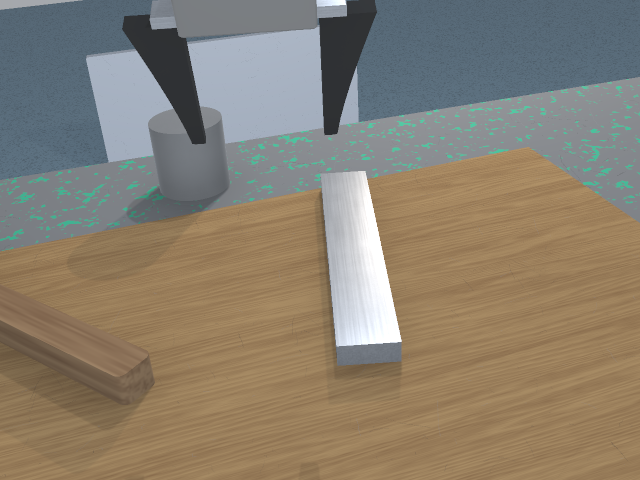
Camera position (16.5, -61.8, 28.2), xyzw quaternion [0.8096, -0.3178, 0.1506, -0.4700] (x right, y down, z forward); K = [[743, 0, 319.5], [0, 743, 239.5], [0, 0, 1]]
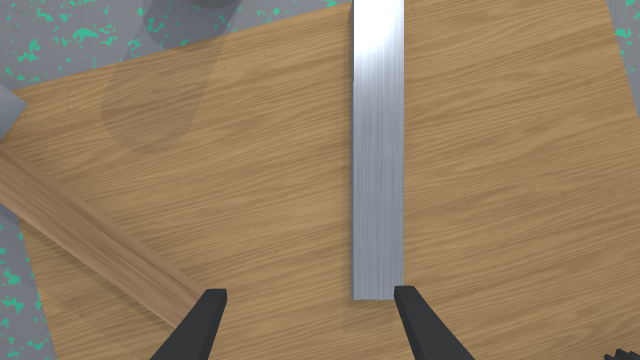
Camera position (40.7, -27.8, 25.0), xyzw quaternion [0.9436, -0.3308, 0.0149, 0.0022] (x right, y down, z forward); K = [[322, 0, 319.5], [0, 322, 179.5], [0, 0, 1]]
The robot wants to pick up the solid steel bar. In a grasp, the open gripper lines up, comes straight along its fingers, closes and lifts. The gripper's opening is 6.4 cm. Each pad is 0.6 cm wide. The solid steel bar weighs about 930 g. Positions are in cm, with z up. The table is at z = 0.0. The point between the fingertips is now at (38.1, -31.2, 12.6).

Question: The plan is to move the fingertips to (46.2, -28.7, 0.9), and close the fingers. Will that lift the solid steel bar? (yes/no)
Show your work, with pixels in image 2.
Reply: Open fingertips: (332, 145) and (417, 144)
Their height above the table: 0.9 cm
Way in: clear.
The fingers overlap it by 0.7 cm from their tips.
Width at the pads: 3.6 cm
Once gripped, the pads press on it head-on.
Weight: about 930 g
Center of mass: (376, 147)
The pads can hold that.
Answer: yes

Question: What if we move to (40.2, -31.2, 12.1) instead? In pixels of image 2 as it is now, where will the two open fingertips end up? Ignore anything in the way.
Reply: (273, 254) and (432, 252)

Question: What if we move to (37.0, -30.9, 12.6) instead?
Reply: (200, 306) and (368, 304)
